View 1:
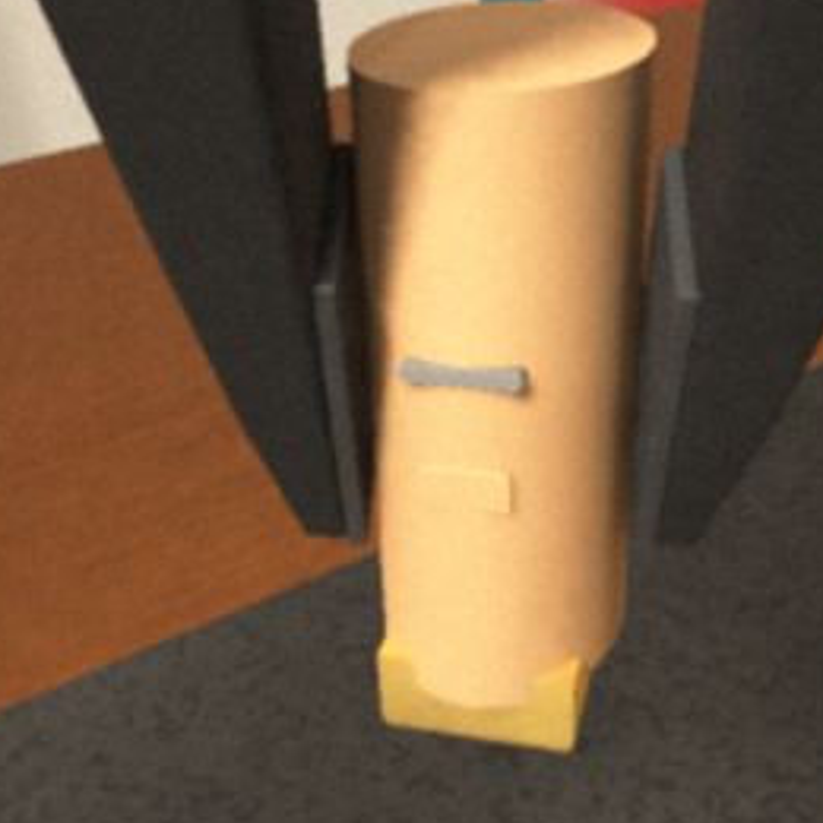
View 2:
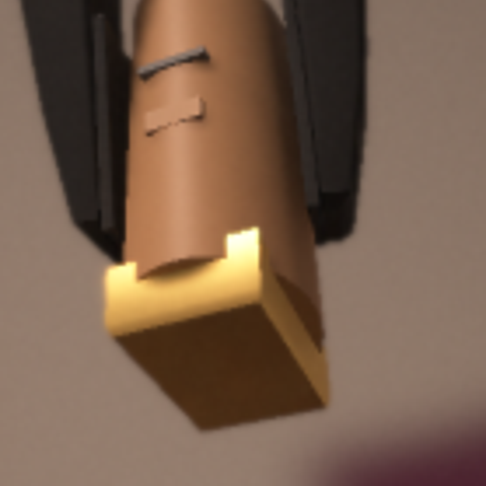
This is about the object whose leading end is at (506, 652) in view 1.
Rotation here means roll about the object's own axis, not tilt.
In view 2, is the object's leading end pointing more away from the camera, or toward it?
Toward
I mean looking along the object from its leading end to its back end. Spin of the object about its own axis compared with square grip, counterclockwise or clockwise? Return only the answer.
Counterclockwise
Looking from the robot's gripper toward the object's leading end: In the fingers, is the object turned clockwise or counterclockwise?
Clockwise
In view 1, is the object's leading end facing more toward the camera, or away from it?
Away
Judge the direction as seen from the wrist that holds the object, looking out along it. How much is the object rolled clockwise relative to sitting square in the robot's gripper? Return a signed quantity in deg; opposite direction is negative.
12
